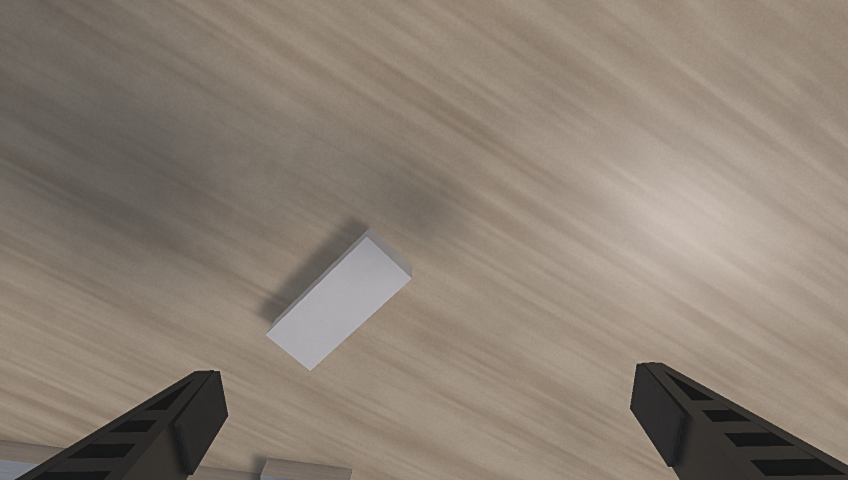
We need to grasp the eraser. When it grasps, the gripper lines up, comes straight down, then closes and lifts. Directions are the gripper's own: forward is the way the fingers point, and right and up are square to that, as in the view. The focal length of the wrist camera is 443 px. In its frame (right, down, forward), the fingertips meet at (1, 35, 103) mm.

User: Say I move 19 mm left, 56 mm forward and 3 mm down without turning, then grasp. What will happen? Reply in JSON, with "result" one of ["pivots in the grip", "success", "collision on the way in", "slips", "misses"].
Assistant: {"result": "success"}

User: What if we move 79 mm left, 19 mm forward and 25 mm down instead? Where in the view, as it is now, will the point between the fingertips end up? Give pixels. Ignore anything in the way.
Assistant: (157, 425)

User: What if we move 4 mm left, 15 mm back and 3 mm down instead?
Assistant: (409, 446)

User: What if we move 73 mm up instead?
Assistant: (421, 52)

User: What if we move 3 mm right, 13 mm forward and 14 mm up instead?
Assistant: (439, 308)

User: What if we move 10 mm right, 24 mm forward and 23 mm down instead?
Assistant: (462, 402)

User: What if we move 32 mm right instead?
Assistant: (567, 386)

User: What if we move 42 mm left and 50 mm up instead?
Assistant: (209, 180)
